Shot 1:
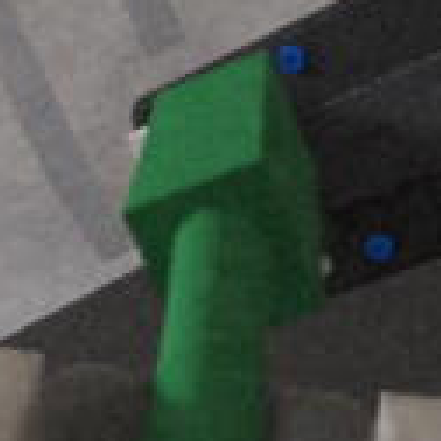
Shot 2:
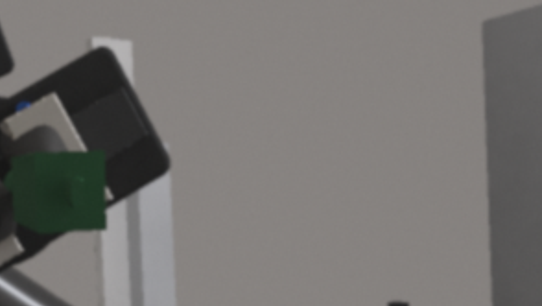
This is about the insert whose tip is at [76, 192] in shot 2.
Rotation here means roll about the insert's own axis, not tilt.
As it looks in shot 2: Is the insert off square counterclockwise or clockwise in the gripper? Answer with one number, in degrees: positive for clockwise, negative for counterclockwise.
28
